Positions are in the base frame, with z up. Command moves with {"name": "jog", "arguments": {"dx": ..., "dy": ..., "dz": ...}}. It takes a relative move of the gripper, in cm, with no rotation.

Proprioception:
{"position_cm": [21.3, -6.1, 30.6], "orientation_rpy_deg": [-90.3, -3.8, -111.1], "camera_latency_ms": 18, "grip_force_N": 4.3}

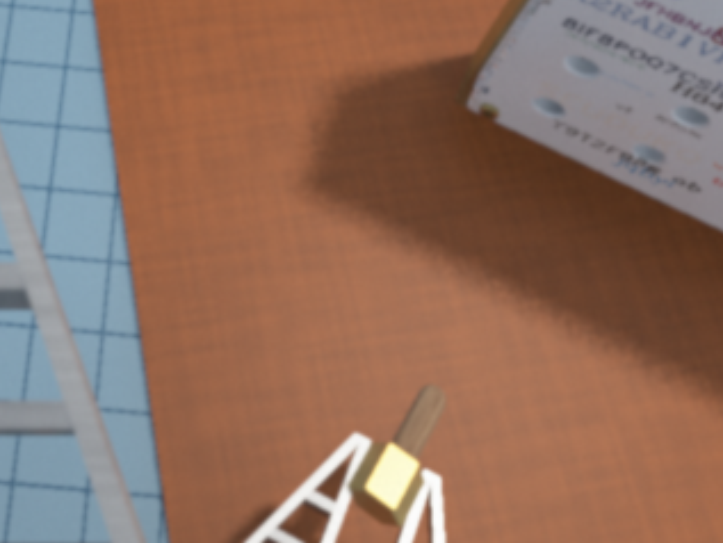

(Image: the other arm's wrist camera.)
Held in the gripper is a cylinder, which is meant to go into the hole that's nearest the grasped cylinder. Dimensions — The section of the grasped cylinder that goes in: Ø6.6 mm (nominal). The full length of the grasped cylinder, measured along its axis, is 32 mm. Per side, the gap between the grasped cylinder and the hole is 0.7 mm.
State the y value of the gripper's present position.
-6.1

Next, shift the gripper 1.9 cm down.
{"name": "jog", "arguments": {"dx": 0.0, "dy": 0.0, "dz": -1.9}}
